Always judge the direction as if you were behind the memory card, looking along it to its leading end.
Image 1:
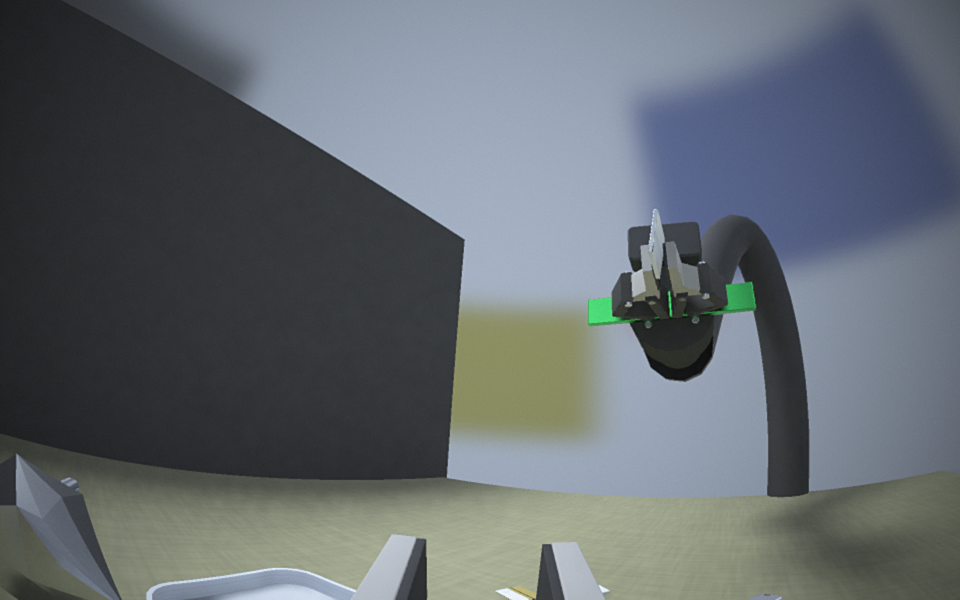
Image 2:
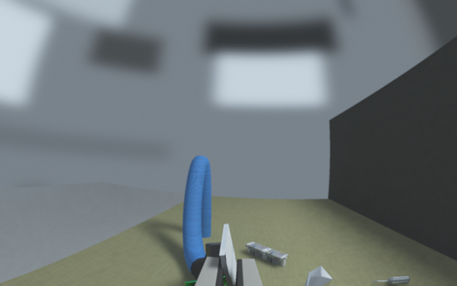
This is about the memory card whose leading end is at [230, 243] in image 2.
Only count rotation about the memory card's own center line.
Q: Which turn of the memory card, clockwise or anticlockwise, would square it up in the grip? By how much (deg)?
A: clockwise, 13°
